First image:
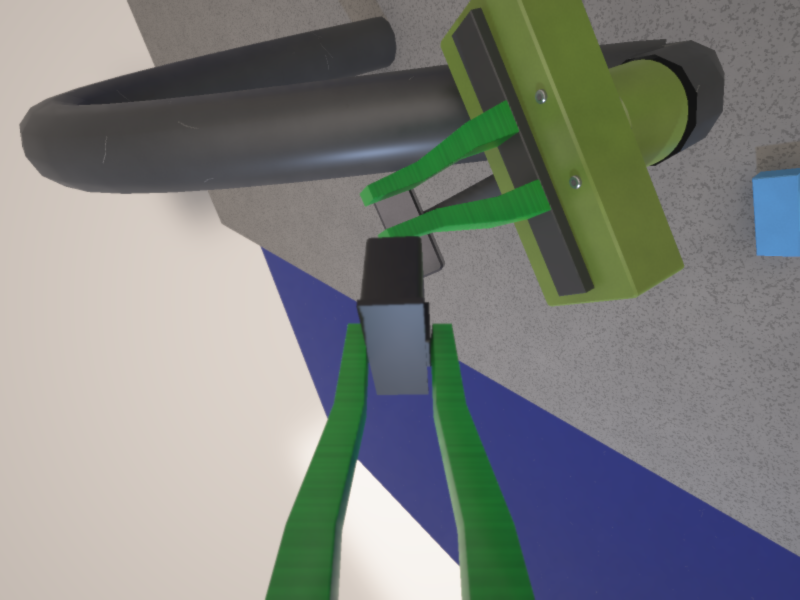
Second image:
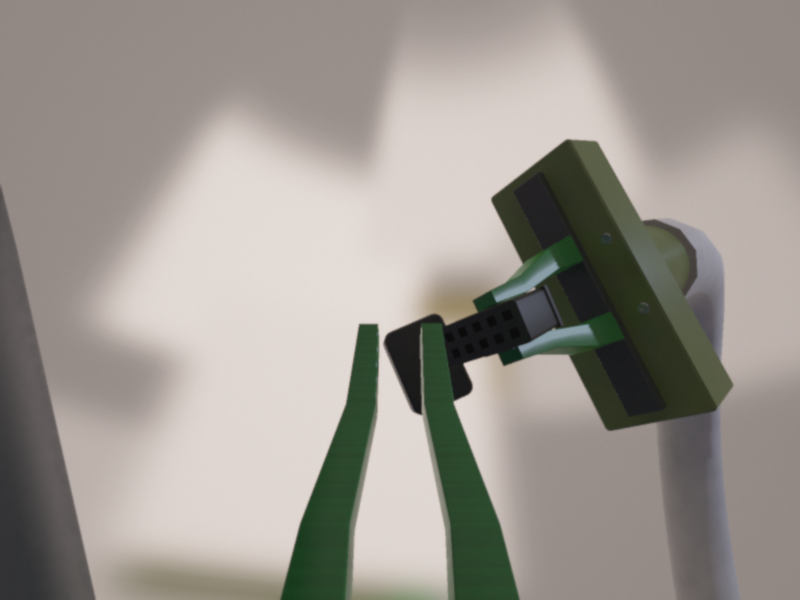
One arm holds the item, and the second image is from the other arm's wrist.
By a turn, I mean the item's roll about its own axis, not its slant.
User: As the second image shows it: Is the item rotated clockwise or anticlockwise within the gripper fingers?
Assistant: clockwise
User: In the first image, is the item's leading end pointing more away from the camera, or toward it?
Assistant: away
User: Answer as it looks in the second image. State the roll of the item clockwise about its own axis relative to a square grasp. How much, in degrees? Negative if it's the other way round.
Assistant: +4
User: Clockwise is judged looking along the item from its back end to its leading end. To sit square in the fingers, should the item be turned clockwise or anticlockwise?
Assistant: clockwise
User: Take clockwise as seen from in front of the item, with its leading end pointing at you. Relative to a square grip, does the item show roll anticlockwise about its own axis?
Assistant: no
